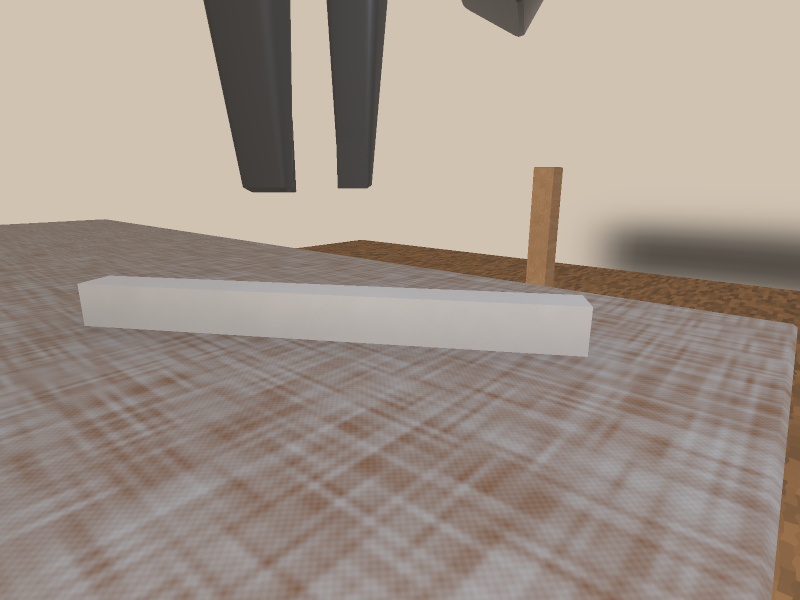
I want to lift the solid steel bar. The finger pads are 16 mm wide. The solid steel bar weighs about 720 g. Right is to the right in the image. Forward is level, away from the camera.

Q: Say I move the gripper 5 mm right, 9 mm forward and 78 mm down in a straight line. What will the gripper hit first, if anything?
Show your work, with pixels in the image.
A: Path of the gripper's tip: (320, 189) to (340, 347)
Height above the table: 63 mm to -14 mm
After 65 mm, a finger hits the table at (318, 351).
Answer: The table
